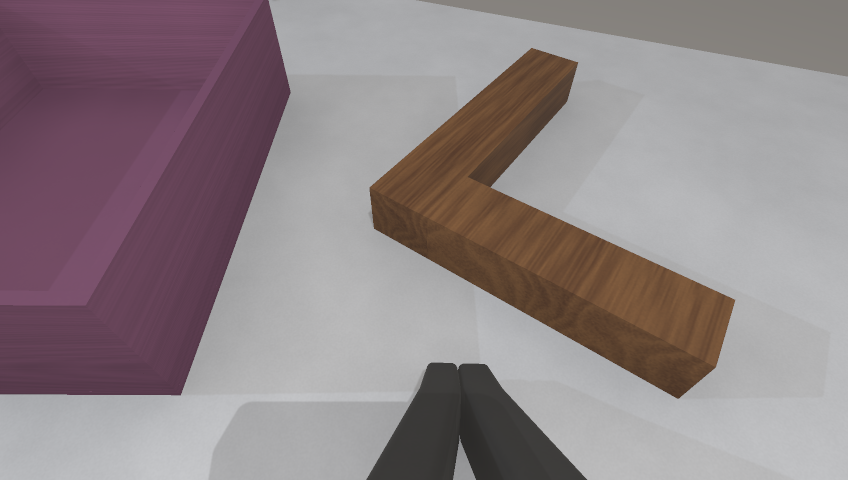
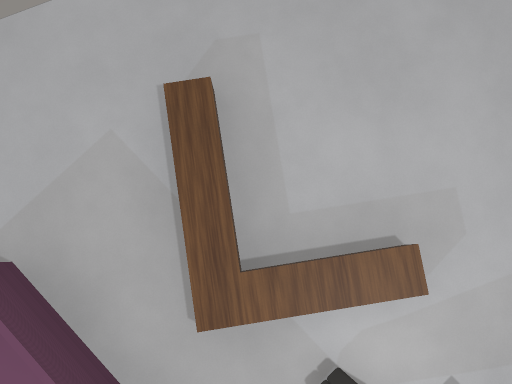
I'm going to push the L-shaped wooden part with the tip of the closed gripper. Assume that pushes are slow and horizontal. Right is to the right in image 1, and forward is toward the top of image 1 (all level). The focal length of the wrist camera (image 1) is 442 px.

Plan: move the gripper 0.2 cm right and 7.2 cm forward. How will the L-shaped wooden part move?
It slides, and turns clockwise by about 10° (seen from above).

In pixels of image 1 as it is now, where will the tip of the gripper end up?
[452, 220]

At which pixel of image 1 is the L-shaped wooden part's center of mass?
[513, 184]

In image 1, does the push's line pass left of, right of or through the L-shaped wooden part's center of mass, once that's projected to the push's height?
Left of it
